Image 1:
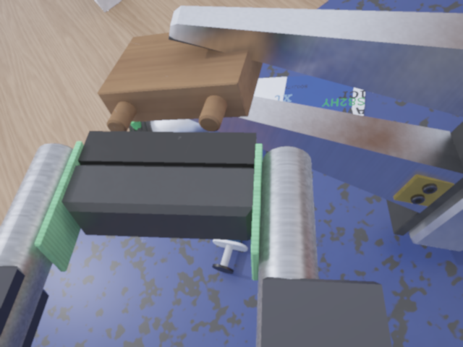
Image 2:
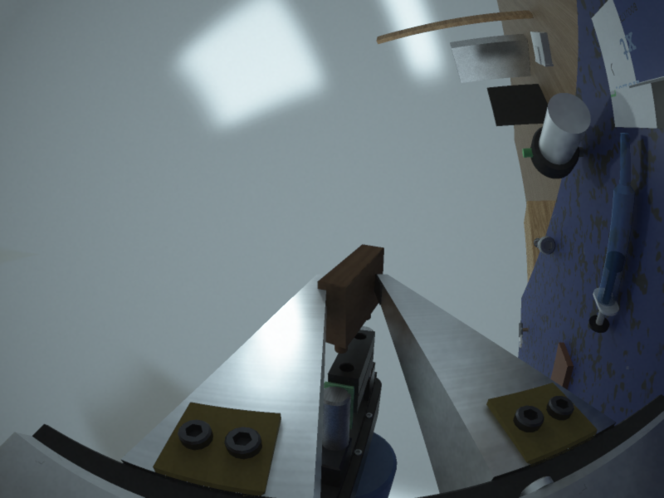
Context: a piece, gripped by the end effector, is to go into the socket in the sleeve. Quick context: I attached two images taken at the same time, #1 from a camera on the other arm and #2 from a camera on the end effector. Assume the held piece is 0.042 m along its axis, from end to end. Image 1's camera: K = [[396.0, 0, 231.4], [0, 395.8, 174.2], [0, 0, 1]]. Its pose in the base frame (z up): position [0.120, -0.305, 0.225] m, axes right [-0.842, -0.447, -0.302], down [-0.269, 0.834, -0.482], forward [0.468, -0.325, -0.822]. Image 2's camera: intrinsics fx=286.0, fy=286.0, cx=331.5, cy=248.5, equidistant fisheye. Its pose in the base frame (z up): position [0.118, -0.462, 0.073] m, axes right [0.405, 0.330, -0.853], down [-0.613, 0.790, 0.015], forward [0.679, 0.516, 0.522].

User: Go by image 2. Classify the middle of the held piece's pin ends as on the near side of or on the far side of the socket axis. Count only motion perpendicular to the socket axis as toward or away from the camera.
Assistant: Far side

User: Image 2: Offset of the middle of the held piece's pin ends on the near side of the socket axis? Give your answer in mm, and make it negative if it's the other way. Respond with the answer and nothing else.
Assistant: -5.8

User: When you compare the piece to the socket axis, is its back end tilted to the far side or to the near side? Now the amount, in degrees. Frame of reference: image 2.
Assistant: Near side, 8.3 deg

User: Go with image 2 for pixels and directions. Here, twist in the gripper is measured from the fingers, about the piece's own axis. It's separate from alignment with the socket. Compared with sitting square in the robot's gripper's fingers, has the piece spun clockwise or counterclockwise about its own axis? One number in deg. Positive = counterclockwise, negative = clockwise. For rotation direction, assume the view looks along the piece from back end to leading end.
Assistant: -28.3

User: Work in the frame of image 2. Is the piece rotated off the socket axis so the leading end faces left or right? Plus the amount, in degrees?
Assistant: Right, 0.5 deg

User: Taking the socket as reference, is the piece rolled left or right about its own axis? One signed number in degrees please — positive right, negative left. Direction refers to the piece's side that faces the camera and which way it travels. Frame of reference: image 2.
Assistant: -11.6
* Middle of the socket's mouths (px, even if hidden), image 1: [176, 149]
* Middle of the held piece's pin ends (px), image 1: [160, 126]
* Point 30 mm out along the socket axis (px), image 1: [190, 81]
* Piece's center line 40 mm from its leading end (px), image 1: [196, 48]
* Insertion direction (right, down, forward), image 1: [-0.07, 0.80, -0.60]
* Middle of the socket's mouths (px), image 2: [354, 350]
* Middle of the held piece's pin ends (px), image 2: [354, 333]
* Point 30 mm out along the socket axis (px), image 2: [356, 299]
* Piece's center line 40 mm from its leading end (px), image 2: [355, 265]
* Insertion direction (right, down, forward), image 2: [0.00, 0.97, 0.23]
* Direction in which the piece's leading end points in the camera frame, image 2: [0.03, 0.93, 0.37]
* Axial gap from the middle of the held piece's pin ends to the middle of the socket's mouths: 7.5 mm
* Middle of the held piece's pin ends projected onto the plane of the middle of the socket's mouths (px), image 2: [353, 344]
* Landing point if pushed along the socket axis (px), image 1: [155, 146]
